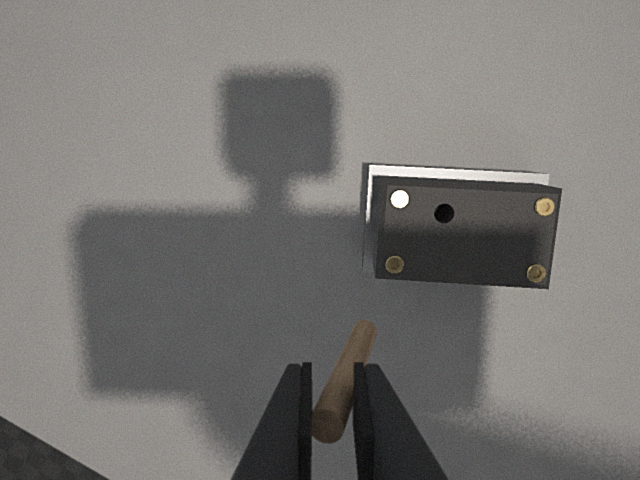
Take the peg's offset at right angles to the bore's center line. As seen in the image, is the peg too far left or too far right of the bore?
Too far left
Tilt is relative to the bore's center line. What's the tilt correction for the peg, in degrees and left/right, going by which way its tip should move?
9.3° left
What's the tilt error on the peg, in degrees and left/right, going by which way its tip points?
9.3° right
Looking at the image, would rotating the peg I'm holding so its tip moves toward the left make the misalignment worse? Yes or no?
No
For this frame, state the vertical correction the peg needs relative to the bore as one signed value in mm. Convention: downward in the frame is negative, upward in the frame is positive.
+21.5 mm
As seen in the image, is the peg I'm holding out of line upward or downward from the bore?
downward
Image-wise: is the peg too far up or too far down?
Too far down
